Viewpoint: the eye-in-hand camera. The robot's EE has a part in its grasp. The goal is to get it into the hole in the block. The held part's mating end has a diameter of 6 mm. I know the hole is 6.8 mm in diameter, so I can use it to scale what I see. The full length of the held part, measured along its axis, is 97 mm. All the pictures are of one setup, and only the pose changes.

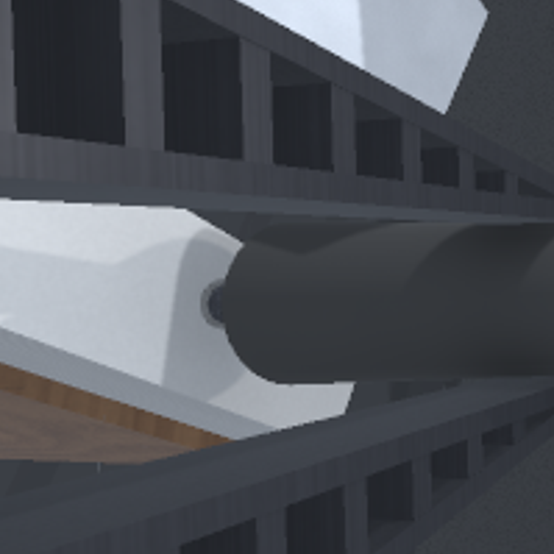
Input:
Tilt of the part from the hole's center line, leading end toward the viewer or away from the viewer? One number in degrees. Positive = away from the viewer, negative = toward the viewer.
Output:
0
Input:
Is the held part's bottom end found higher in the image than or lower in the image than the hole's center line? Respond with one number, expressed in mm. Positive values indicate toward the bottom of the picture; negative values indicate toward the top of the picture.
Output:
0
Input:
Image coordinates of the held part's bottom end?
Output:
x=224, y=303

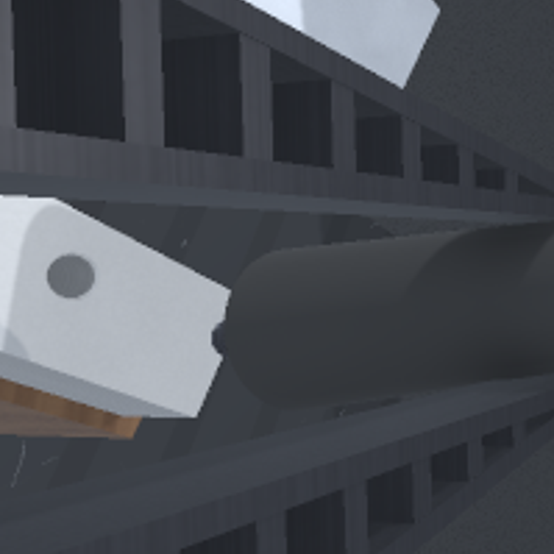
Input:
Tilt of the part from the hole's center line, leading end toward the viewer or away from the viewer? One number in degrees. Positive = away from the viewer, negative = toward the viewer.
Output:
0
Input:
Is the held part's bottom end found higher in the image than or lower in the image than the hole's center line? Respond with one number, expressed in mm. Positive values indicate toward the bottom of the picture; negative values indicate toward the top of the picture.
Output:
10
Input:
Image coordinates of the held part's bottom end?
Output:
x=228, y=338

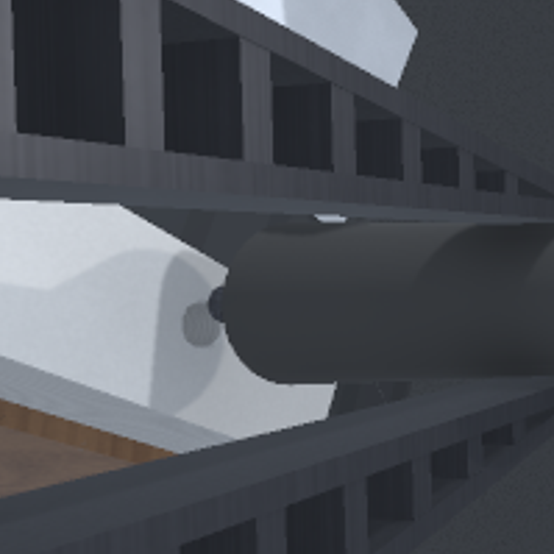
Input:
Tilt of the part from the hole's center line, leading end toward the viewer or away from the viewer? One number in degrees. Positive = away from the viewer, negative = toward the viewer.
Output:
5
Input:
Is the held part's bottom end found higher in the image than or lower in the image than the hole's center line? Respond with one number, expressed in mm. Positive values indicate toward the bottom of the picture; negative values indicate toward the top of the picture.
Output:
-3
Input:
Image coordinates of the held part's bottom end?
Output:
x=224, y=303

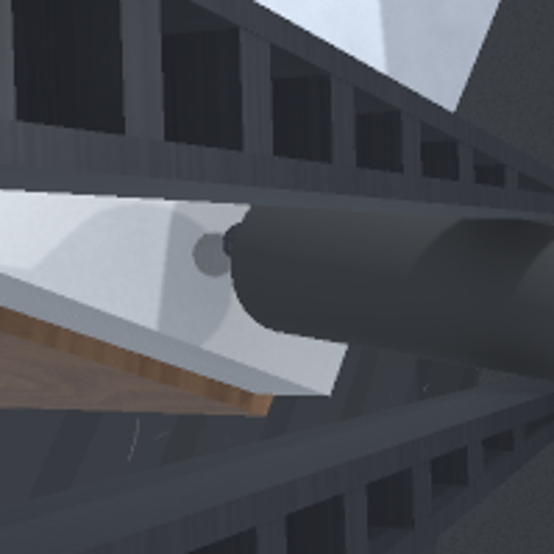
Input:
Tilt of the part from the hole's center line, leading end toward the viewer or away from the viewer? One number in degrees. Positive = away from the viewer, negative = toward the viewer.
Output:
0
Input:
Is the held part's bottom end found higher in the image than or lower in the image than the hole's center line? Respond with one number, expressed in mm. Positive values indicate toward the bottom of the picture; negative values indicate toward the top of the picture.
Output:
-2
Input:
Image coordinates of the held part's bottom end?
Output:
x=239, y=241

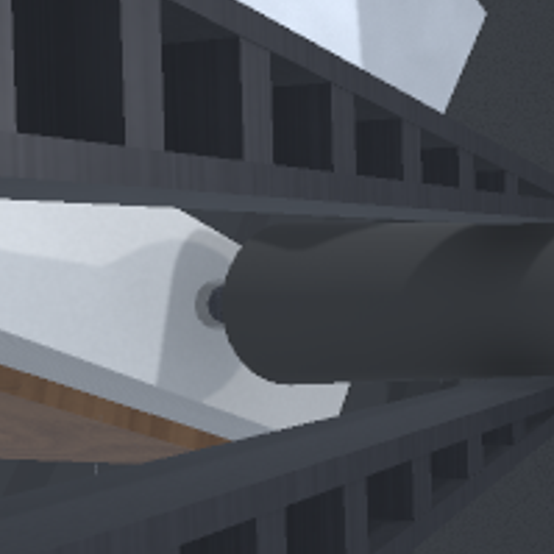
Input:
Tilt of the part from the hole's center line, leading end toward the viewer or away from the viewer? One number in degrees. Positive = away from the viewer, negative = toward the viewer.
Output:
0
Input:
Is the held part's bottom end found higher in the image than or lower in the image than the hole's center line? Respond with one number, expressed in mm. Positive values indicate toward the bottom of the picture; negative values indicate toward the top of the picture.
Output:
0
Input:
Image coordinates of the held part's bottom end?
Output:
x=224, y=303

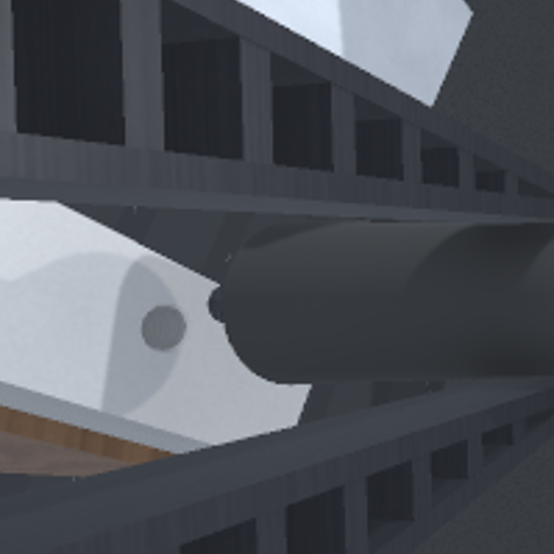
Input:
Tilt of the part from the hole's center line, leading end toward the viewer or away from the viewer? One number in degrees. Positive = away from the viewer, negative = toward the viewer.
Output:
0
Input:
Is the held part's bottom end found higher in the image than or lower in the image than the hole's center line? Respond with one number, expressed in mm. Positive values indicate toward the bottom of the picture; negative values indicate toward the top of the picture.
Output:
-4
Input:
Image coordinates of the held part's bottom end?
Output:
x=224, y=303

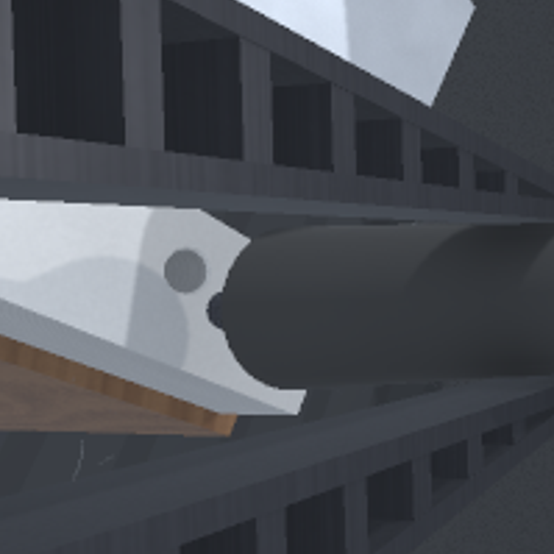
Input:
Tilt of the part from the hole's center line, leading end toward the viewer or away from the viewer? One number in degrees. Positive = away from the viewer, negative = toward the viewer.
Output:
0
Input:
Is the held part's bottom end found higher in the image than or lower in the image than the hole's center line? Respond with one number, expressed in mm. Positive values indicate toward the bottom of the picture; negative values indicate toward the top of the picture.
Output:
6
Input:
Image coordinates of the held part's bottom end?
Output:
x=223, y=310
